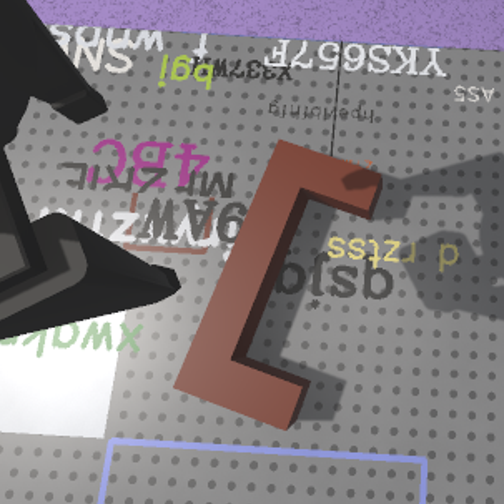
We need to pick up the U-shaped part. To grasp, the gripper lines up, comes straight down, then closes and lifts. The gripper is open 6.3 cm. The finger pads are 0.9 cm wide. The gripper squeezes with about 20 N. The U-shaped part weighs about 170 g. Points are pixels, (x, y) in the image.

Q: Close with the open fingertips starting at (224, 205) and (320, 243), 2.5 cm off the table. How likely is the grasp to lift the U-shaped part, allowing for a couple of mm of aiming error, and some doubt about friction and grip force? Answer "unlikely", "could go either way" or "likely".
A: likely
